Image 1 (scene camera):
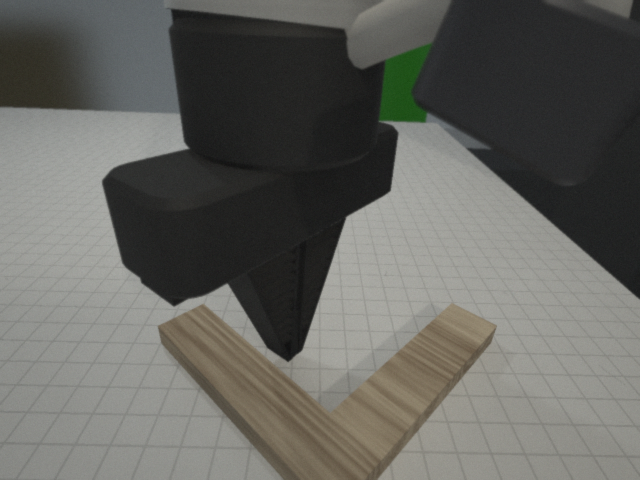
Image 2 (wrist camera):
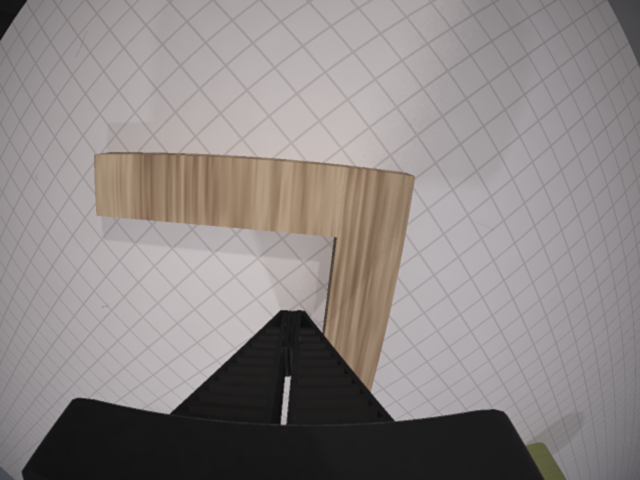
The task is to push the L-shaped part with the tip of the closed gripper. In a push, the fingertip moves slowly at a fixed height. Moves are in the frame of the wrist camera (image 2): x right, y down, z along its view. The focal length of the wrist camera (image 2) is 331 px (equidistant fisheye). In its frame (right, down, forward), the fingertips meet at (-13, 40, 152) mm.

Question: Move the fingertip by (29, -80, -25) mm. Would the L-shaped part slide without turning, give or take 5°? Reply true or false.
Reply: false
